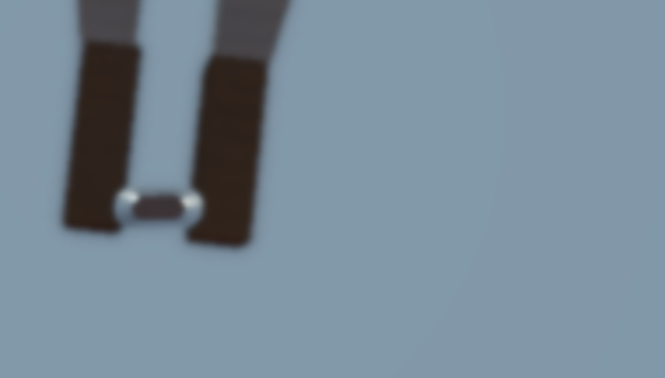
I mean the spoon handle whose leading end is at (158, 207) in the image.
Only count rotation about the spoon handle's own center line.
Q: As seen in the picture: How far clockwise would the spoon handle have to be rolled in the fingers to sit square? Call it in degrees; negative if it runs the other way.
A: 8
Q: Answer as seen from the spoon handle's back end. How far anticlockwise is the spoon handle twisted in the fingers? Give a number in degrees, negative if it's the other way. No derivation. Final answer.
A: -8
